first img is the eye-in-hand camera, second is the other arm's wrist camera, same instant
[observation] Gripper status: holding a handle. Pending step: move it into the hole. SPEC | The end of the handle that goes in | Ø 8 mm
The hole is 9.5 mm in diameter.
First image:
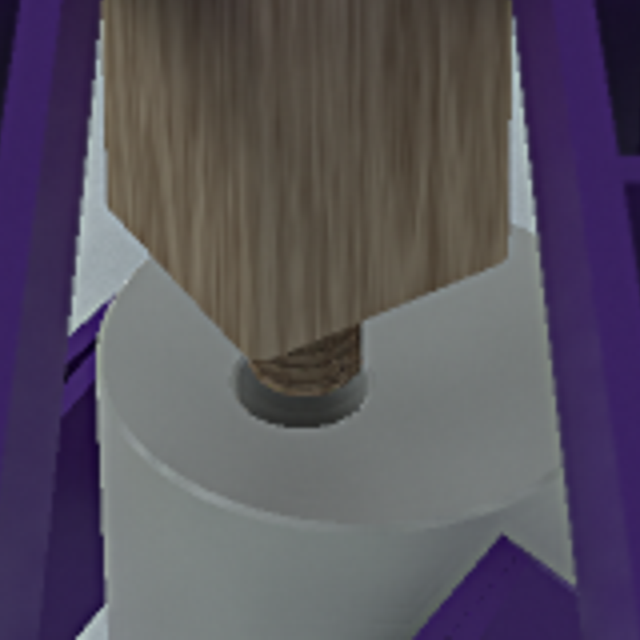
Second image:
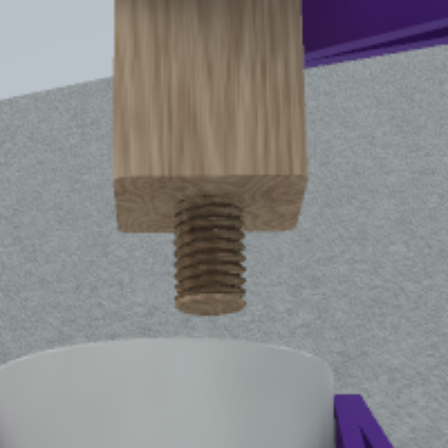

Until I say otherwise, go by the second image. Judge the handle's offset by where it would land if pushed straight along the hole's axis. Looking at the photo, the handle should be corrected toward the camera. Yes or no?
No
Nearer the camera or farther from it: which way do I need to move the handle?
Farther from it.
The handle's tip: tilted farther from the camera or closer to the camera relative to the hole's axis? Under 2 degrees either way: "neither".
neither
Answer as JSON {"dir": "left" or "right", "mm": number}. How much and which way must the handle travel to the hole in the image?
{"dir": "left", "mm": 4.4}
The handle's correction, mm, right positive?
-4.4 mm
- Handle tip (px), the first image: x=305, y=361
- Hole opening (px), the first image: x=302, y=380
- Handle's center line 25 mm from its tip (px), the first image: x=304, y=60
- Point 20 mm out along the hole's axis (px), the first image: x=301, y=148
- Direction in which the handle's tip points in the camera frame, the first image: [0.01, 0.88, 0.47]
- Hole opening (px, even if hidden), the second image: x=171, y=365
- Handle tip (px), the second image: x=210, y=307
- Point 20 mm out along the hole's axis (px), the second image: x=166, y=190
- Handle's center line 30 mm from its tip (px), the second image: x=206, y=46
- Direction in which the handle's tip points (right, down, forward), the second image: [0.01, 0.98, -0.19]
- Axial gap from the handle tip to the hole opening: 5.8 mm
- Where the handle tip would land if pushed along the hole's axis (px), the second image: x=212, y=359
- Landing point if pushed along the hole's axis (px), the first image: x=306, y=427
